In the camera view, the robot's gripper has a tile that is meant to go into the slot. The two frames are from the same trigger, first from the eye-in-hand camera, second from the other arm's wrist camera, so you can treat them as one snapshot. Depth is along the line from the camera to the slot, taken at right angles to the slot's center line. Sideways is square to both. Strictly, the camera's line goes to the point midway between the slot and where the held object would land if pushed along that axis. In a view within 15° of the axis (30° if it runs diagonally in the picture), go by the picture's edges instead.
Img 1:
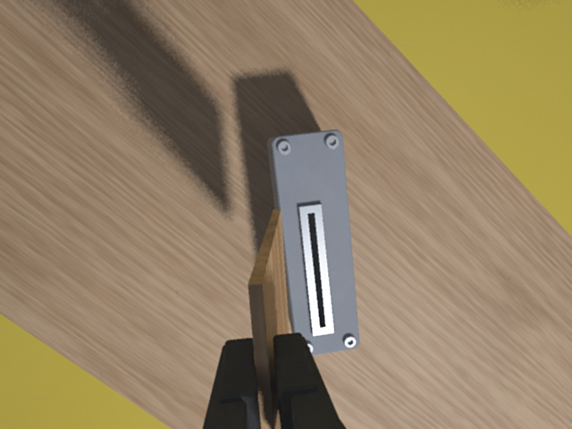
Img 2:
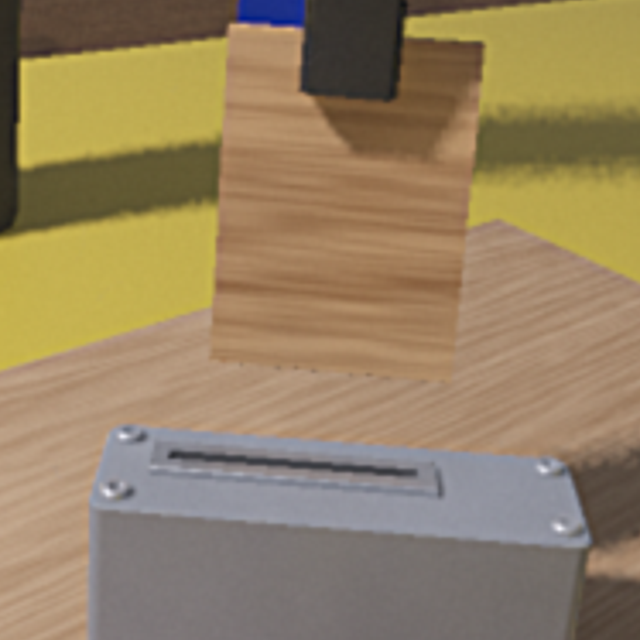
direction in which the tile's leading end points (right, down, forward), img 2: [-0.06, 0.98, 0.20]
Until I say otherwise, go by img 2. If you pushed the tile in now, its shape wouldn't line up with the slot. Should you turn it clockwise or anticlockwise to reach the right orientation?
Turn it anticlockwise.
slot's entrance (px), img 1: [317, 272]
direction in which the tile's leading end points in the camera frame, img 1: [0.04, -0.21, 0.98]
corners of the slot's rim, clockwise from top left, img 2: [169, 449], [420, 469], [421, 478], [167, 458]
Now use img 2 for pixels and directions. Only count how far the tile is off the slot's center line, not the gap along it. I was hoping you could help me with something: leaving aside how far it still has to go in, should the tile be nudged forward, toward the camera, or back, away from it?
forward
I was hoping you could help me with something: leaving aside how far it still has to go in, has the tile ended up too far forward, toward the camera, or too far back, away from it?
back
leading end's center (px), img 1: [281, 274]
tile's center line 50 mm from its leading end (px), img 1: [274, 332]
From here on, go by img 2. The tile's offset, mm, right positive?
6.4 mm
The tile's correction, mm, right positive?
-6.4 mm
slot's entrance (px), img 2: [294, 464]
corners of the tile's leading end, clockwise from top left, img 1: [273, 209], [281, 208], [289, 335], [282, 335]
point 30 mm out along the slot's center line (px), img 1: [330, 297]
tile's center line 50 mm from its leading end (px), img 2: [345, 169]
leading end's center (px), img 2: [329, 369]
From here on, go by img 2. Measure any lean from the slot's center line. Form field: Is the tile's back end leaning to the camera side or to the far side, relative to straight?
The back end leans 7.7° to the far side.
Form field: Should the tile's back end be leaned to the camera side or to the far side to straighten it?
The back end should be leaned 7.7° to the camera side.
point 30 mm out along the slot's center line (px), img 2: [303, 350]
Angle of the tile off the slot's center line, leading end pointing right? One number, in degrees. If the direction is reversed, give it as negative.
0.6
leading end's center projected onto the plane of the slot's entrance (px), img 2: [324, 424]
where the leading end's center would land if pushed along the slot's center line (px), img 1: [279, 263]
